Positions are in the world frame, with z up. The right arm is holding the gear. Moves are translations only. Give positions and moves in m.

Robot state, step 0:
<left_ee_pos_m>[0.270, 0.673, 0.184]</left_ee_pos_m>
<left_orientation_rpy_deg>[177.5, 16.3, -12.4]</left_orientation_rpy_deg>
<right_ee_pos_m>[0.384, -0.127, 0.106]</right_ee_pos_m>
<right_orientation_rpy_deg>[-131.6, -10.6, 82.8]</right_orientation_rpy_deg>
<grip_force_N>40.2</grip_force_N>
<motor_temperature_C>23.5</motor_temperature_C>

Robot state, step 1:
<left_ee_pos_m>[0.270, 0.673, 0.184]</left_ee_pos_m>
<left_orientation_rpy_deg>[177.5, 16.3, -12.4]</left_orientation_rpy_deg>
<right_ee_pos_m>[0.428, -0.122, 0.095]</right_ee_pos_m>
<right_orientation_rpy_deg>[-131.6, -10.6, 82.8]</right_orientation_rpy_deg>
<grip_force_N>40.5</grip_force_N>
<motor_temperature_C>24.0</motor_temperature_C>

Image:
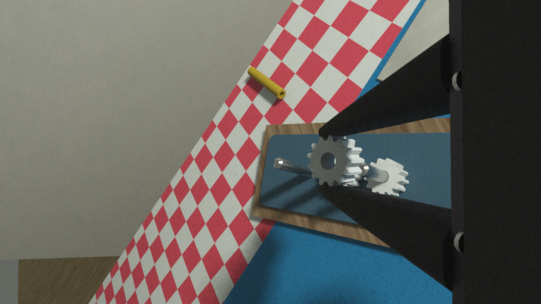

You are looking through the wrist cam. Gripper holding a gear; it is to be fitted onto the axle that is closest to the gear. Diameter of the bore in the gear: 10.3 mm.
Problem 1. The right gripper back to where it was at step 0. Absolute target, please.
[0.384, -0.127, 0.106]
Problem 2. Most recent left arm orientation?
[177.5, 16.3, -12.4]
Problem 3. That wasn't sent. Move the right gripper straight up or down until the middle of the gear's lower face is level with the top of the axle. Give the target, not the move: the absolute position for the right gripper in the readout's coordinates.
[0.428, -0.122, 0.066]
